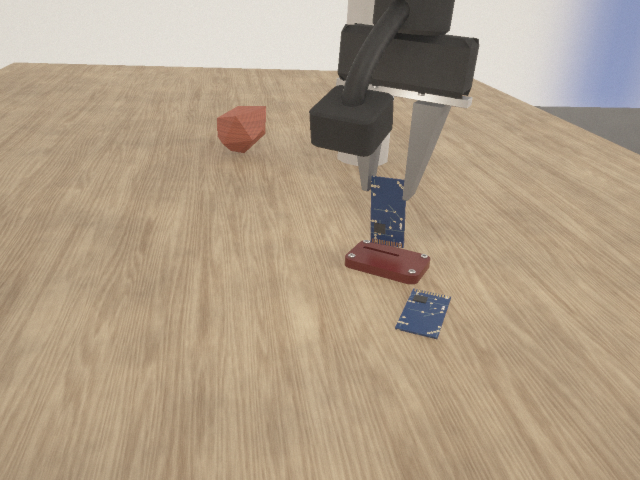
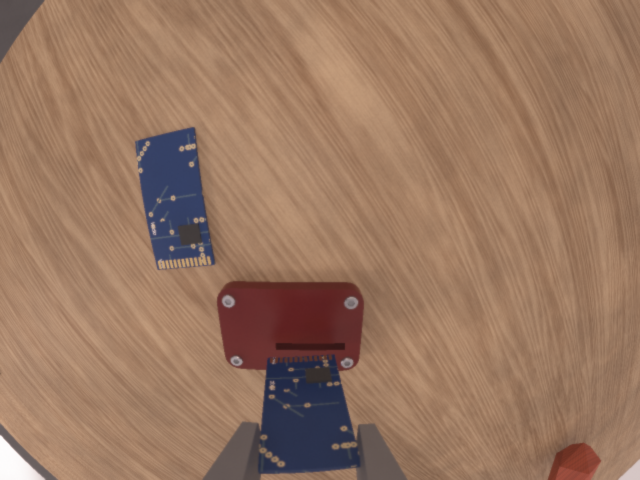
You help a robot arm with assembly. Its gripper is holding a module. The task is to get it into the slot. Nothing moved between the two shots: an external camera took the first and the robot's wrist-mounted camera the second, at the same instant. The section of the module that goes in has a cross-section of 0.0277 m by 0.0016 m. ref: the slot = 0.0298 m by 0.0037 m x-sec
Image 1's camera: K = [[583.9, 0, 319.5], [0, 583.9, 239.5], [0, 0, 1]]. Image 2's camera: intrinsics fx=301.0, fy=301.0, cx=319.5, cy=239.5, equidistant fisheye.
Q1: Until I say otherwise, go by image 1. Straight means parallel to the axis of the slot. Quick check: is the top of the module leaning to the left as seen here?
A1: Yes.
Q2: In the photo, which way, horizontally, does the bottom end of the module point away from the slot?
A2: Right
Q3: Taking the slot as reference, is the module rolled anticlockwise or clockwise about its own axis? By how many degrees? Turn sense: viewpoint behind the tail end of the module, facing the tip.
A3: Anticlockwise, 2°
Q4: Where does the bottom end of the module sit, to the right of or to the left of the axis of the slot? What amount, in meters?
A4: Right, 0.0040 m
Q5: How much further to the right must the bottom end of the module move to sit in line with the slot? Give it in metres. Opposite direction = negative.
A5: -0.0040
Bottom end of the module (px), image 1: [386, 244]
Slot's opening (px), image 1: [381, 251]
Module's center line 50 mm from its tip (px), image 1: [388, 185]
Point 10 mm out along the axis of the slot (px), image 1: [382, 240]
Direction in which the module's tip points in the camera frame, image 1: [0.02, 0.91, 0.42]
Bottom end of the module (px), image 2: [301, 357]
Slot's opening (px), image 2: [310, 346]
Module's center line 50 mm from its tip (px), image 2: [308, 454]
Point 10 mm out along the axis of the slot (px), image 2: [310, 360]
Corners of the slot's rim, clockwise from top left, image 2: [275, 342], [345, 343], [344, 349], [275, 349]
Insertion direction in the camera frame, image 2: [-0.03, -0.26, 0.97]
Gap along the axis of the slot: 0.0061 m
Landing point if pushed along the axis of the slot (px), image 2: [301, 349]
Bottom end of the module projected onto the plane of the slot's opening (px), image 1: [386, 251]
